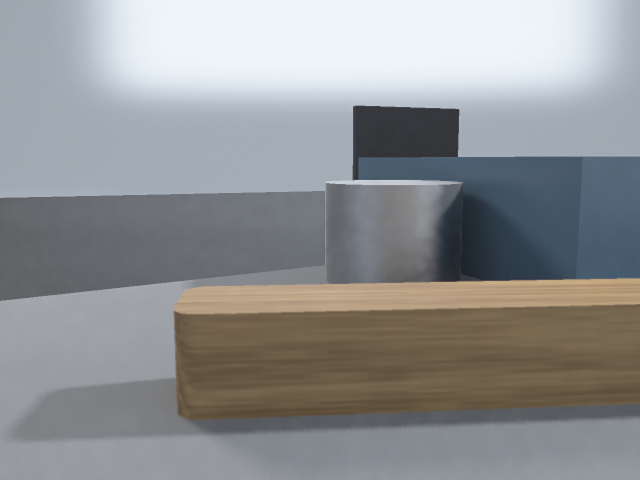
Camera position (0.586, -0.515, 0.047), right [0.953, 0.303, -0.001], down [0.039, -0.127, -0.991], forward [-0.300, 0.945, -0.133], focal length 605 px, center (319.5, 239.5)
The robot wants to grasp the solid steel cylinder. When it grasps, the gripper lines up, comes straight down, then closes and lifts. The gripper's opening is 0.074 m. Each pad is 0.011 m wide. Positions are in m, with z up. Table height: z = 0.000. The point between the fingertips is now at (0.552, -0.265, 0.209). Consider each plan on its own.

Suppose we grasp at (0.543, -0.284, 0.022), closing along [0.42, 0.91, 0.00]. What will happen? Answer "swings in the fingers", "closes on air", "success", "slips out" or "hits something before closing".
hits something before closing

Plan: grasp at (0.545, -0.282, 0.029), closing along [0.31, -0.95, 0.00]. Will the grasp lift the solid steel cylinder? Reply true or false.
true

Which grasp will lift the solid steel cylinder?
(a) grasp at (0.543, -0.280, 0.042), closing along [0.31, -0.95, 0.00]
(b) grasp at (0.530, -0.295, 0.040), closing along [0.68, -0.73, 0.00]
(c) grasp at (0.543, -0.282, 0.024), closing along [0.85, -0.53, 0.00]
(c)
